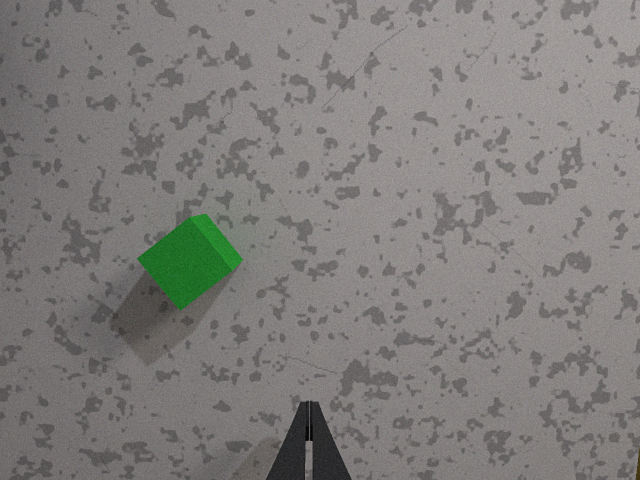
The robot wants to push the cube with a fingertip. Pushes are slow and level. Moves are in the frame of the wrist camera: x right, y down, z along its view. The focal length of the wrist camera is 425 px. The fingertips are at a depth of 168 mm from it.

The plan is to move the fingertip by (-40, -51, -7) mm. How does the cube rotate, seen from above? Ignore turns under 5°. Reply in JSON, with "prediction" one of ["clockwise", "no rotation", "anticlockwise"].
{"prediction": "no rotation"}

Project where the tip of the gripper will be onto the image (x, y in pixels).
(202, 280)
